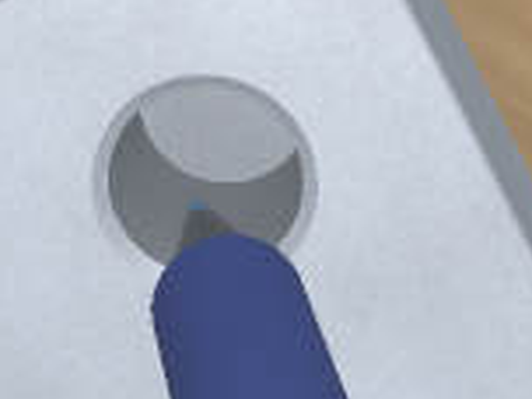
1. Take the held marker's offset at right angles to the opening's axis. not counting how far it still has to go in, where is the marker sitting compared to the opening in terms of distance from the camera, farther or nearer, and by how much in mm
nearer, 1.2 mm
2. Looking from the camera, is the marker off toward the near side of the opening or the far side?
Near side
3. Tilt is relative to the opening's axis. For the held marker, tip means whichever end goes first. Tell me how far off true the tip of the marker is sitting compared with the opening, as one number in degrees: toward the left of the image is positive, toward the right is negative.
10°
